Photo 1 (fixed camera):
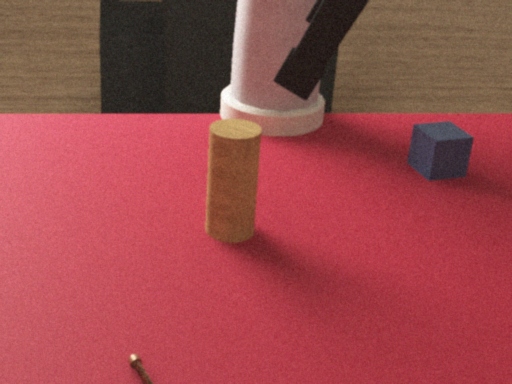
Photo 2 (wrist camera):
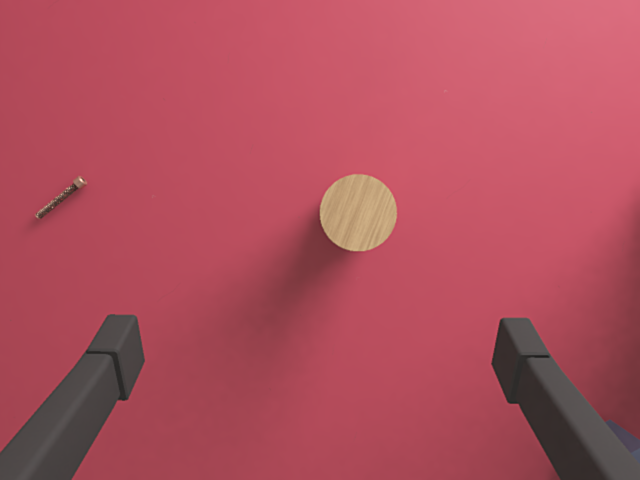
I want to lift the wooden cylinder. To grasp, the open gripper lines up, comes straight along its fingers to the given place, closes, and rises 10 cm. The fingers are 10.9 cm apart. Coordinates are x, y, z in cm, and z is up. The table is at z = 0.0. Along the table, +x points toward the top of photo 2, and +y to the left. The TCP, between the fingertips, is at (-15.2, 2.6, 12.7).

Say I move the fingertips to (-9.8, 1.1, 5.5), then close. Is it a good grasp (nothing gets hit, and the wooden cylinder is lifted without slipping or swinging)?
Yes

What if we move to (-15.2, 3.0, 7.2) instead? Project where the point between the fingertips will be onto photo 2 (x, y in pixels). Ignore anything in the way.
(309, 310)

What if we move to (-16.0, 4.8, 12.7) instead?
(248, 366)

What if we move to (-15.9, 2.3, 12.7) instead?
(328, 363)
